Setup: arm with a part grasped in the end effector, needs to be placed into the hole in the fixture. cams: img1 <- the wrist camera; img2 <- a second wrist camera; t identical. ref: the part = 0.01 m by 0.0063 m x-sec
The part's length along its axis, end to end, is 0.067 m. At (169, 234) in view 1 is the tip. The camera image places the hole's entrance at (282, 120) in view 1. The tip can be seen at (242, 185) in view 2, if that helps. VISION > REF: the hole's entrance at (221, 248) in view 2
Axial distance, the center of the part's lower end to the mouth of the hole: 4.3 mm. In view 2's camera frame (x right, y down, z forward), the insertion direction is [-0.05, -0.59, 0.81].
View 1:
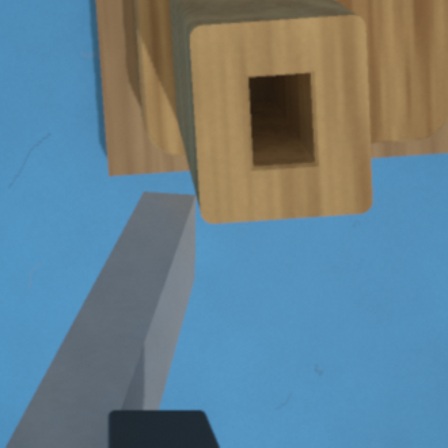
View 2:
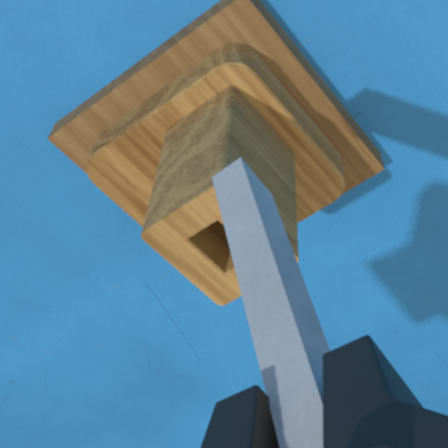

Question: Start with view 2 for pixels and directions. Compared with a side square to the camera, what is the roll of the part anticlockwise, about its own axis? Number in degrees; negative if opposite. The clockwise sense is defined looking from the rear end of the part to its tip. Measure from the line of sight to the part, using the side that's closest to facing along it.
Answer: 20
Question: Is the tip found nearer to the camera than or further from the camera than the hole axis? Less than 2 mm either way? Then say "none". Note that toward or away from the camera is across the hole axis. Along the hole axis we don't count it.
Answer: nearer
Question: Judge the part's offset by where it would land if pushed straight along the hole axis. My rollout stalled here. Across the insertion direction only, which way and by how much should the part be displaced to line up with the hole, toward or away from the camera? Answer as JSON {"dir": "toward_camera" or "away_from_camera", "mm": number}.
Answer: {"dir": "away_from_camera", "mm": 18.8}
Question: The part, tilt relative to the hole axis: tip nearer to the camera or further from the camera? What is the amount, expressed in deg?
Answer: 4 degrees further
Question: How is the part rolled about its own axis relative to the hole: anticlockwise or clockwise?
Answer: clockwise
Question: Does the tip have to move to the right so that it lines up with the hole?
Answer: no
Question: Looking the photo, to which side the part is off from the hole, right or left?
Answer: Right
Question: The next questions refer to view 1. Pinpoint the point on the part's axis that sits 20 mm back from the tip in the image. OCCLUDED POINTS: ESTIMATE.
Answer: (142, 302)
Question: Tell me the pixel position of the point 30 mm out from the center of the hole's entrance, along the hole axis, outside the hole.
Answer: (343, 215)
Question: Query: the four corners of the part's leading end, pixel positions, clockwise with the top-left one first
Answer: (143, 191), (195, 194), (194, 277), (143, 273)
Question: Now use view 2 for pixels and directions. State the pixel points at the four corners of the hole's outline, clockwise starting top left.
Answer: (187, 240), (217, 221), (254, 256), (224, 274)
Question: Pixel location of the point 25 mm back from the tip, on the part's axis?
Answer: (268, 270)
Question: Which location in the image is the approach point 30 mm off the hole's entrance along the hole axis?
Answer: (210, 364)
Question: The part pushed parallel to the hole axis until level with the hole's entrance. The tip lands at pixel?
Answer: (243, 172)
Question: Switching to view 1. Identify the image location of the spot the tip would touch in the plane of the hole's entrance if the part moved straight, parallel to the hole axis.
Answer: (167, 220)
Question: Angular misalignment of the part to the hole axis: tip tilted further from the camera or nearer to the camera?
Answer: further
